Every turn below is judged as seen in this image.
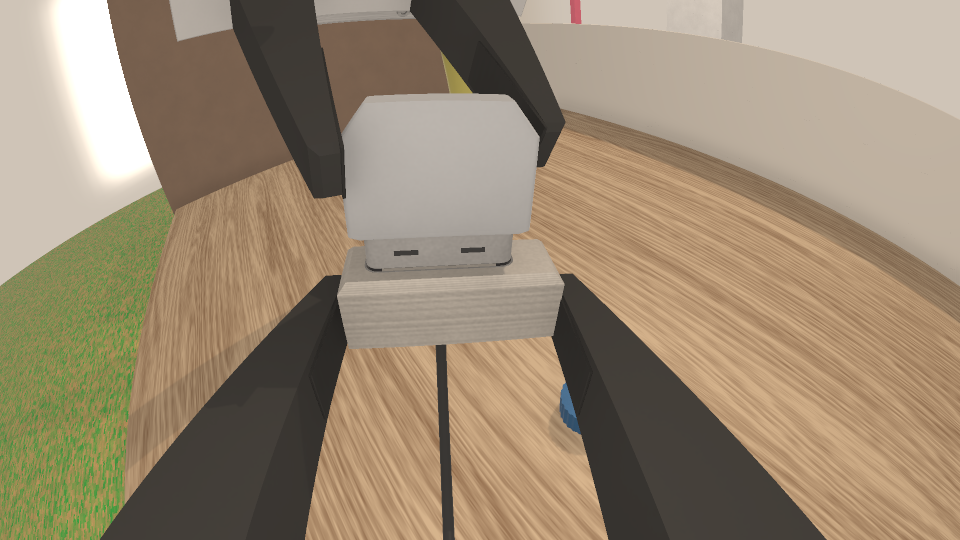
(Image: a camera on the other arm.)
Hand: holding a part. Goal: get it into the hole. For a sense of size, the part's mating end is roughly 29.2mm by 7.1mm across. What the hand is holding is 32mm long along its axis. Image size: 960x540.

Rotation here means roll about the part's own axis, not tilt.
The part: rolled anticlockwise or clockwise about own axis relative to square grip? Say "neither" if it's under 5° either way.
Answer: clockwise

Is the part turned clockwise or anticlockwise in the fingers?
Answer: clockwise
